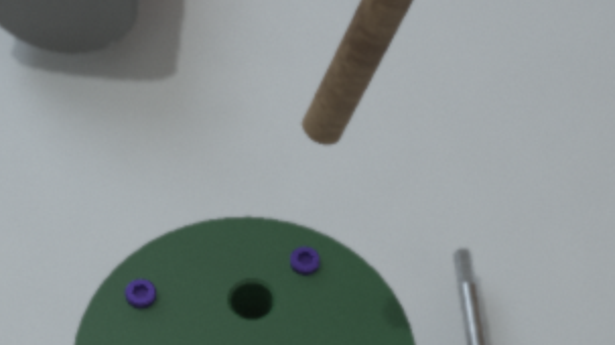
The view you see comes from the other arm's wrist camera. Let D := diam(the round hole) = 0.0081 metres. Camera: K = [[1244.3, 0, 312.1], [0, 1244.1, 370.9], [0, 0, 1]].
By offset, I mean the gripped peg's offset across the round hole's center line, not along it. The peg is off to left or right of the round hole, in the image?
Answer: Right

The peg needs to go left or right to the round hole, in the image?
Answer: Left

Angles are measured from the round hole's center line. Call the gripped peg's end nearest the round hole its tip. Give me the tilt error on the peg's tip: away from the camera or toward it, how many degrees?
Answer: Toward the camera, 10°

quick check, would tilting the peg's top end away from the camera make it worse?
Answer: yes

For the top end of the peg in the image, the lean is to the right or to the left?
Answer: right

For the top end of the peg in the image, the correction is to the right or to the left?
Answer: left

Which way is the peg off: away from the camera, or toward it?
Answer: away
